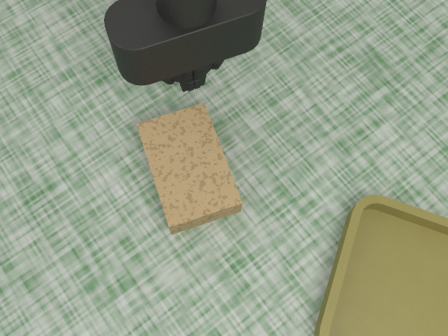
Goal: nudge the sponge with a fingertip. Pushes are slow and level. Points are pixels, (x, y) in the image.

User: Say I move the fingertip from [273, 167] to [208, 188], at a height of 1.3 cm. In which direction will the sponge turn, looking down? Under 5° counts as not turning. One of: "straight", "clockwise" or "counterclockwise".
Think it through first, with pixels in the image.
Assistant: In the image, it goes mostly left.
The center of mass is at [188, 167].
The push's line passes below the center of mass.
Pushing left, below the center of mass, turns it clockwise.
Answer: clockwise
